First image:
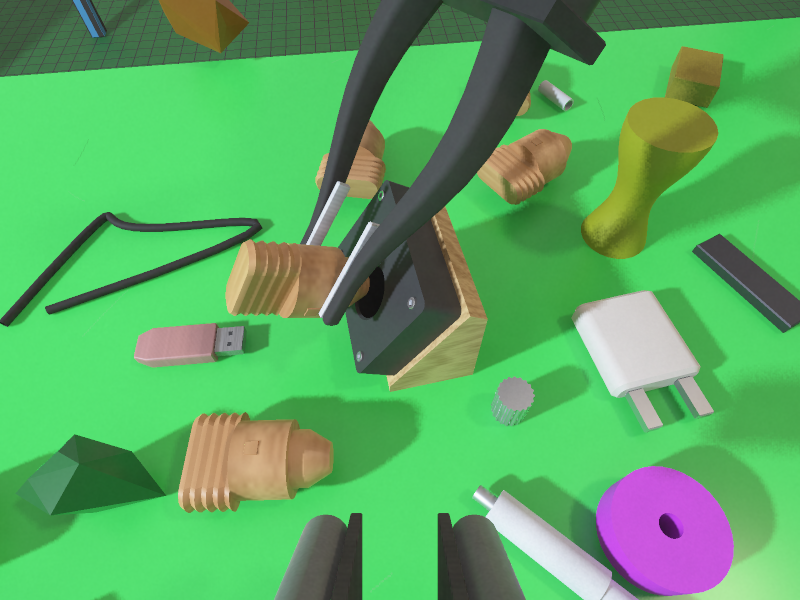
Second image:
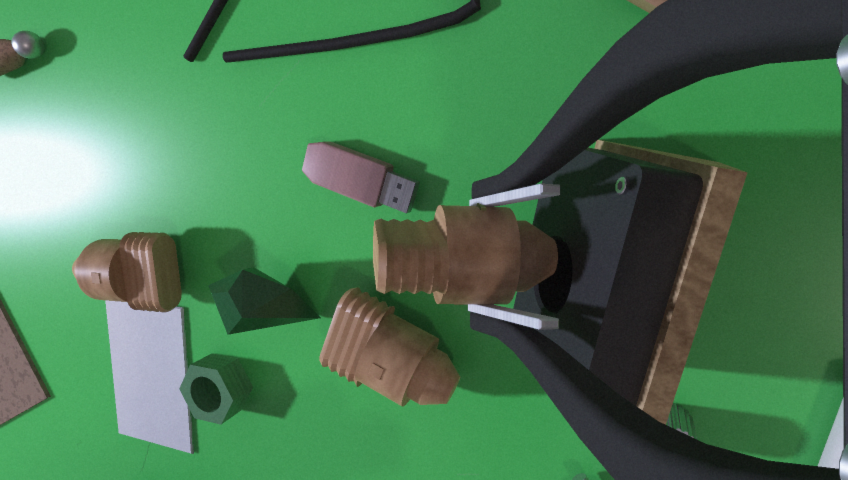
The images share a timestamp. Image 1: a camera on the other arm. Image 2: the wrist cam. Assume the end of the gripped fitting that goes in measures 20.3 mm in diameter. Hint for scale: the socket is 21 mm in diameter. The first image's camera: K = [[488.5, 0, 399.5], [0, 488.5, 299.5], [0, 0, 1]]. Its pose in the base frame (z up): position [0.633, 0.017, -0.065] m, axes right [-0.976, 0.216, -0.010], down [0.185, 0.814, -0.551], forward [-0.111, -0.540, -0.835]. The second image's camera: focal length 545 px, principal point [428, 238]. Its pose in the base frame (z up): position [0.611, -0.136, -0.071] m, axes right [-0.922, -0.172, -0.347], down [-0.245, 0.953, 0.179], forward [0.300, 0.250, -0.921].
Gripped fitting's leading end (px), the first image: [363, 283]
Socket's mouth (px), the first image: [368, 291]
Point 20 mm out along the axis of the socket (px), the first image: [323, 283]
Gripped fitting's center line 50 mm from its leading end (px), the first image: [236, 279]
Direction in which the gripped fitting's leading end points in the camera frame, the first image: [0.83, 0.01, 0.55]
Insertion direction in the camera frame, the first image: [0.82, 0.15, 0.55]
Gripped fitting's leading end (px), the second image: [550, 256]
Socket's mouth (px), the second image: [551, 275]
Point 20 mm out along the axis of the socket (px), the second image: [486, 268]
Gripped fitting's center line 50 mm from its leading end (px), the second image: [375, 253]
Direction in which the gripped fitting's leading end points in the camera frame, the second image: [0.99, 0.02, 0.15]
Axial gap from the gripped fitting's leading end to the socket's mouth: 1 mm
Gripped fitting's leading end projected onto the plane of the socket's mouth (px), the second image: [553, 256]
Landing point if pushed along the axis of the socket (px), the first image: [364, 283]

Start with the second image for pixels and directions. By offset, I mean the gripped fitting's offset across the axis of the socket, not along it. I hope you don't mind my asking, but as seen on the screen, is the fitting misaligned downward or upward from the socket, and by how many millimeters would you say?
Upward, 5 mm

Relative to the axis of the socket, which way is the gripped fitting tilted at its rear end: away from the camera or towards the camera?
Away

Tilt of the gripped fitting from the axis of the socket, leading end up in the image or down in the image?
Up

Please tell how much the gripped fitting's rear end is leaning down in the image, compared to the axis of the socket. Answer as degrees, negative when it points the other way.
+5
